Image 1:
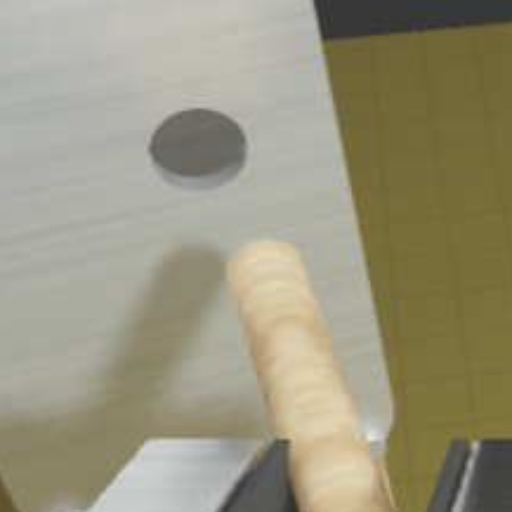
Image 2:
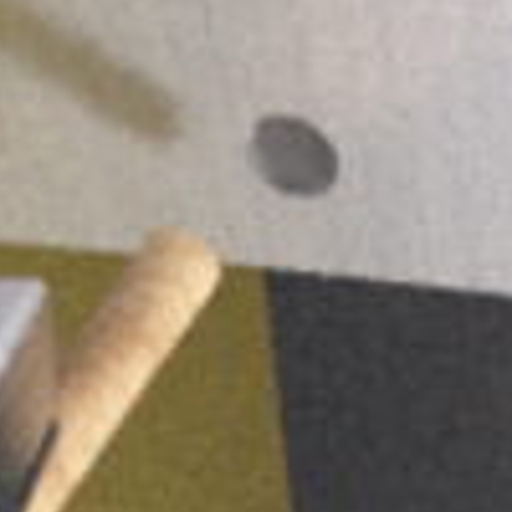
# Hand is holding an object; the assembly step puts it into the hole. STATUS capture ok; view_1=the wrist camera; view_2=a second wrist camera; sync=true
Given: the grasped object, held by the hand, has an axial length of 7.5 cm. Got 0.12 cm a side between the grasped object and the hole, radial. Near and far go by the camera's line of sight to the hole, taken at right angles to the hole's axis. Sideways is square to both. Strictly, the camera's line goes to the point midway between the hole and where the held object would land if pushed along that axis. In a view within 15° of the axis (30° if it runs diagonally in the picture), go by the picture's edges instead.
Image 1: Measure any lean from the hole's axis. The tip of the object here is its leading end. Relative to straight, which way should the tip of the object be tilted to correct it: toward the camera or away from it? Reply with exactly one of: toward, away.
away
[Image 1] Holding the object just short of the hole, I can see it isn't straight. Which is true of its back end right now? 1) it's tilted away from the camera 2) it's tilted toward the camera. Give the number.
1
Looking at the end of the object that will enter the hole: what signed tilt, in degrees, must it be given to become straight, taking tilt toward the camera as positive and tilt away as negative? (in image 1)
-1.6°
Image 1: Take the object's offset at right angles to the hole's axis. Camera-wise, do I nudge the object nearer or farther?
nearer
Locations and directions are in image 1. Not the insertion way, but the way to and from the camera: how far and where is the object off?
6.6 mm too far from the camera
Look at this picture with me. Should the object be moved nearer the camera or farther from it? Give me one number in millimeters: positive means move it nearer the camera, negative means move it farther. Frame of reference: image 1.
+6.6 mm
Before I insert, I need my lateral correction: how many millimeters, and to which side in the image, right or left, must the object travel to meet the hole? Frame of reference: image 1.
2.7 mm, left
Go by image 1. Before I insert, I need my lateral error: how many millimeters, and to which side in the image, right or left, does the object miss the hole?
2.7 mm, right
